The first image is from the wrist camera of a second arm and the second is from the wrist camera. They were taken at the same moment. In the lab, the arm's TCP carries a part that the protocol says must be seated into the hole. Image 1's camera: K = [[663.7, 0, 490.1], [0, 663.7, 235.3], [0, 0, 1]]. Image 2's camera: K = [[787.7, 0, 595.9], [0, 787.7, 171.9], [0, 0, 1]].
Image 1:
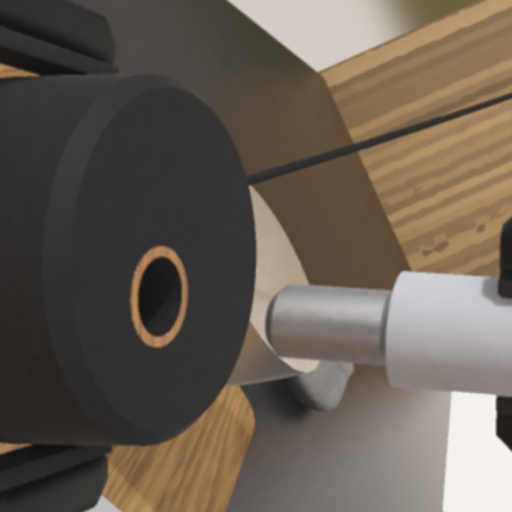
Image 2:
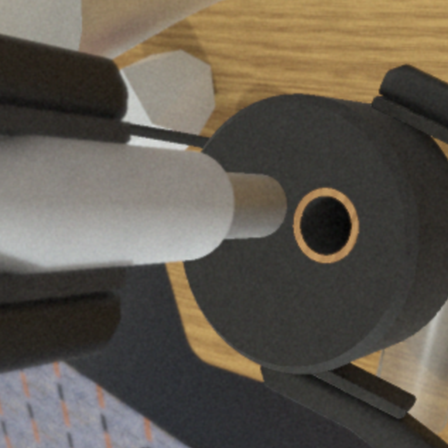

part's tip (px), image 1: (275, 319)
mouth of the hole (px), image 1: (160, 296)
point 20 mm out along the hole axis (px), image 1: (341, 296)
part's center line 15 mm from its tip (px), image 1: (409, 329)
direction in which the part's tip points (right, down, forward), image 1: [-0.99, -0.06, 0.09]
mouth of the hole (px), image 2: (325, 225)
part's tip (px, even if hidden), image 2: (265, 205)
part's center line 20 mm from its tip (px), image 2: (145, 204)
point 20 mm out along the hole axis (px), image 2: (225, 236)
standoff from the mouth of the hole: 12.0 mm
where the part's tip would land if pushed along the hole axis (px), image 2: (321, 202)
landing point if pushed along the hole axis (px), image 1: (171, 319)

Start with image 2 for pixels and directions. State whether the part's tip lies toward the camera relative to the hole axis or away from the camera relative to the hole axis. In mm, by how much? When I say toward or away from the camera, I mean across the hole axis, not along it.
0.5 mm away

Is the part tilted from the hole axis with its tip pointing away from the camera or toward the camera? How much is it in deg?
3 degrees away

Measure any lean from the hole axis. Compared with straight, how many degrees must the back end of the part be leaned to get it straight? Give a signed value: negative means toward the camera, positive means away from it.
+3°

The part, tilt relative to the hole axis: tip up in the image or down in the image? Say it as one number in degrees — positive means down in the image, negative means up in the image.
2

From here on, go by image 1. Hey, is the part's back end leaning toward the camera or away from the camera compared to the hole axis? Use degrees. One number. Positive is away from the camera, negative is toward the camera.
-1
